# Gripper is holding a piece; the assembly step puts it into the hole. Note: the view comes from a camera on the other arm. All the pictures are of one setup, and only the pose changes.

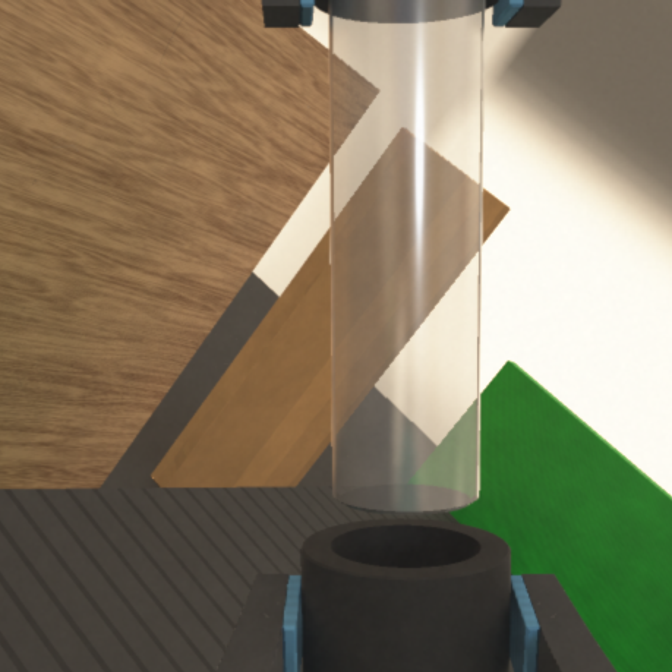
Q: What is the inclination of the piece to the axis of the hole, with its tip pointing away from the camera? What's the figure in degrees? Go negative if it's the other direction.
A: 0
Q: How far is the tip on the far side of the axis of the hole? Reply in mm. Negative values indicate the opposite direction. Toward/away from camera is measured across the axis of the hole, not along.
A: 0.0
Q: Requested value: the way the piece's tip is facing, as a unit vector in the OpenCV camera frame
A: [0.01, 0.99, 0.13]

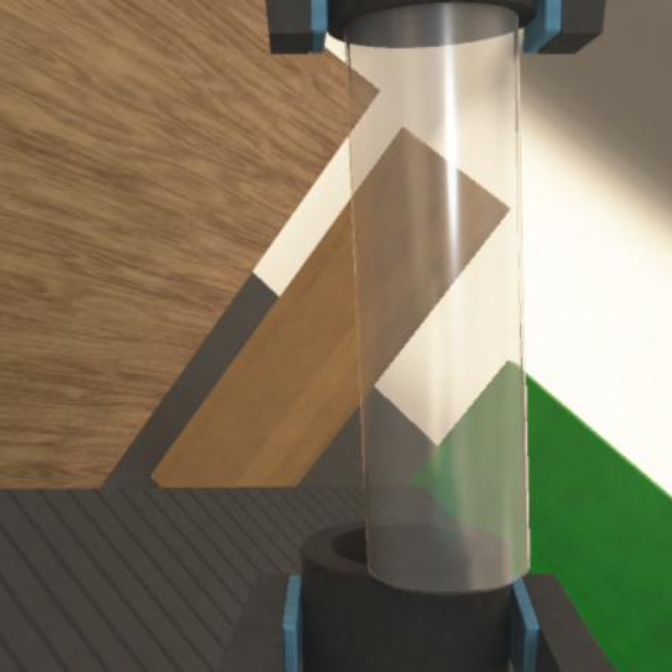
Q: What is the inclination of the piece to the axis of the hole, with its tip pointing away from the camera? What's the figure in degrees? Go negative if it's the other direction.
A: 0
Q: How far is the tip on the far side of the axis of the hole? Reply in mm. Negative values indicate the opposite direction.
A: -16.9
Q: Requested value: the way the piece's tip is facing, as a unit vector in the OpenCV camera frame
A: [0.05, 0.99, 0.14]

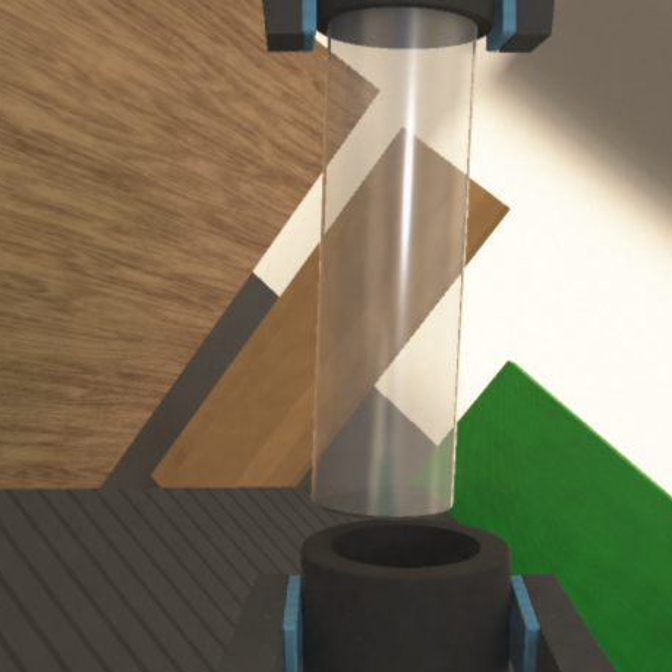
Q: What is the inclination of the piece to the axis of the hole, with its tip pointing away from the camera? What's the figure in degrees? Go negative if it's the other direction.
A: -1
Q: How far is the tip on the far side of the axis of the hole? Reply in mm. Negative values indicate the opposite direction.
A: +5.7
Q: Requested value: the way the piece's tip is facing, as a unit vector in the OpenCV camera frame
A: [-0.04, 0.99, 0.11]

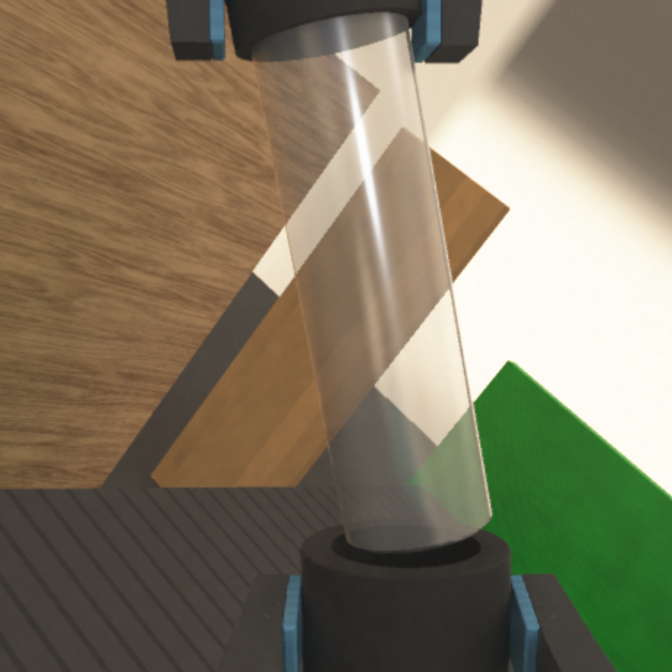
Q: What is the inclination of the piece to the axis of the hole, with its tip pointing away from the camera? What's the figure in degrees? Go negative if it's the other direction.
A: +2
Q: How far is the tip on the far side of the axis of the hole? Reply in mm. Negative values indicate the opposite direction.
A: -2.0
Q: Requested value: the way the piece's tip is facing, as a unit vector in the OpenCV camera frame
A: [0.19, 0.97, 0.15]

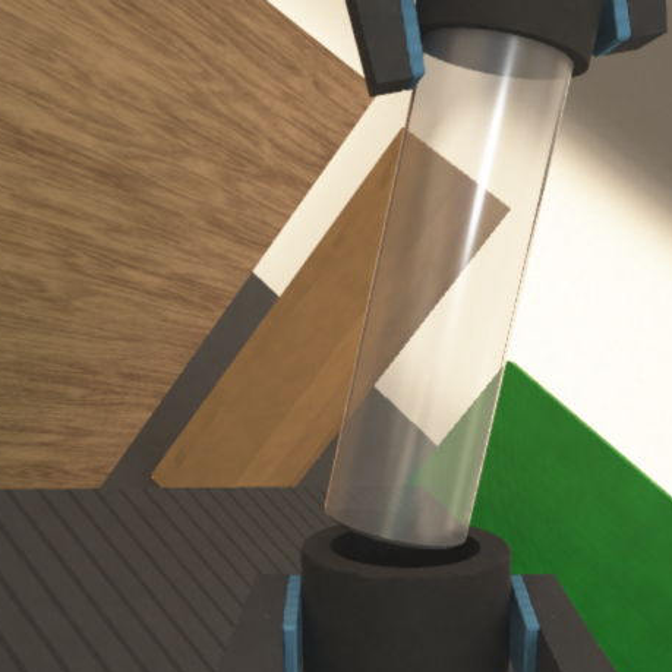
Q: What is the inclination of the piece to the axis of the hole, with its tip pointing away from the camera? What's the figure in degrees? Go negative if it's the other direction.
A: -2
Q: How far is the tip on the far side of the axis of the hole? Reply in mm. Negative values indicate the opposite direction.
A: +1.9
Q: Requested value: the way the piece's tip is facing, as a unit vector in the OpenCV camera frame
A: [-0.20, 0.97, 0.11]

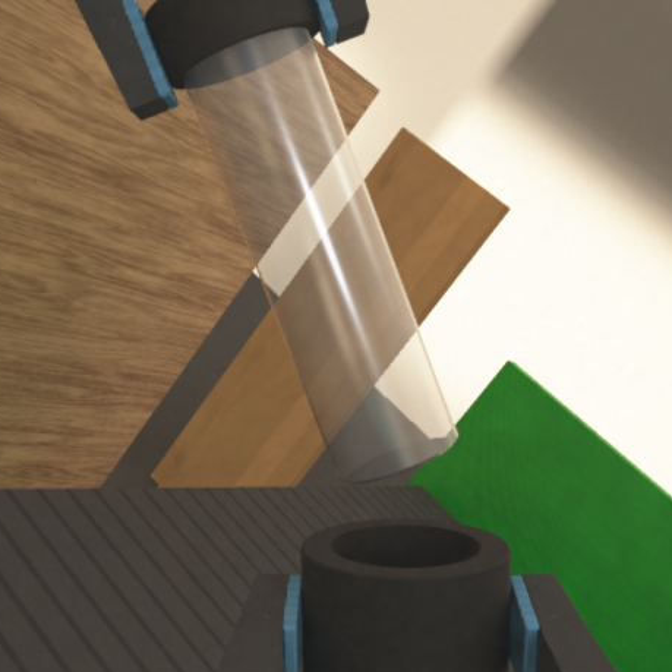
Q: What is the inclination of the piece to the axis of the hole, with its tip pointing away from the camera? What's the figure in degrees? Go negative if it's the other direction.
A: +2
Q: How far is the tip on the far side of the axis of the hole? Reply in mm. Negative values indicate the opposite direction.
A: +27.1
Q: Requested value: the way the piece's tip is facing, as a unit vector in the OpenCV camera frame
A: [0.36, 0.92, 0.13]

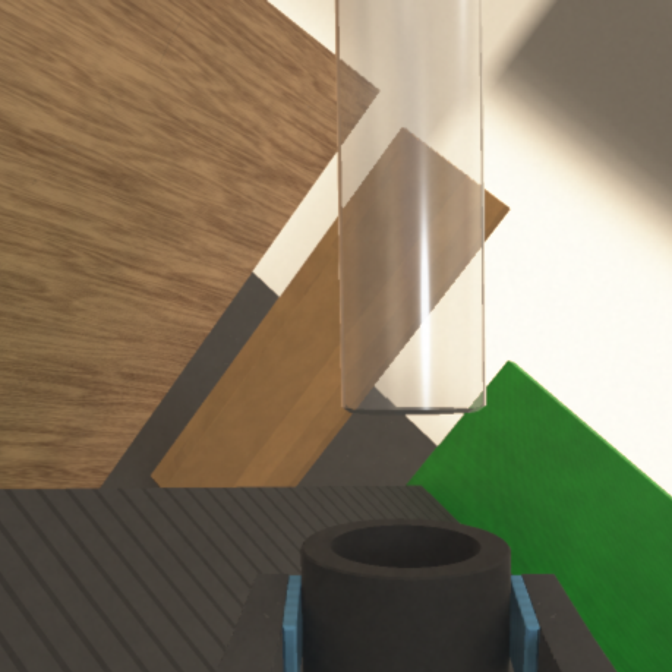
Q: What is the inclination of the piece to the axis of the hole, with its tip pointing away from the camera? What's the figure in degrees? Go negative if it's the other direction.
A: -5
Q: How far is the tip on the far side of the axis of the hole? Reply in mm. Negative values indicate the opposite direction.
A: +4.5
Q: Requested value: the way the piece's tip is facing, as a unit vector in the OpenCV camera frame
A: [0.02, 1.00, 0.05]

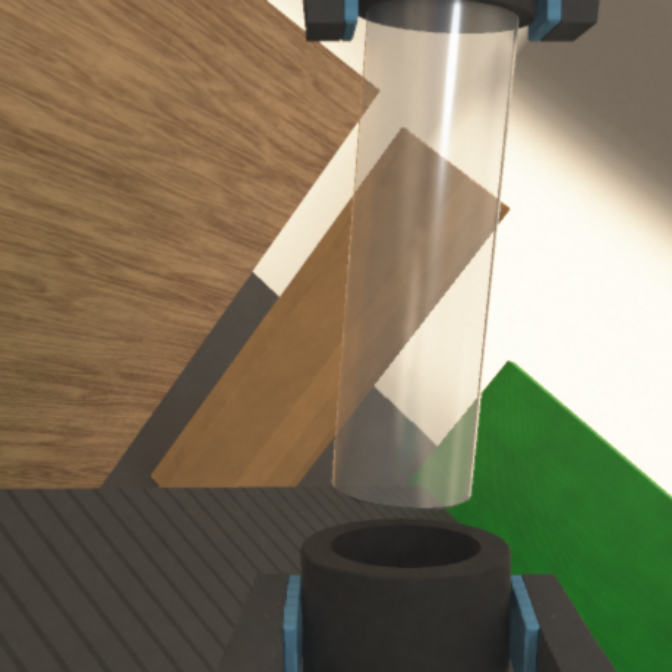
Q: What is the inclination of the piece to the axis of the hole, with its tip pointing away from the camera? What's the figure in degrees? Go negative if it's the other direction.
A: +2
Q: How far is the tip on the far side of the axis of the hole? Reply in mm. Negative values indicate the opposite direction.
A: +9.3
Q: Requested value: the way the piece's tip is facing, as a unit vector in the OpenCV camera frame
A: [-0.07, 0.98, 0.18]
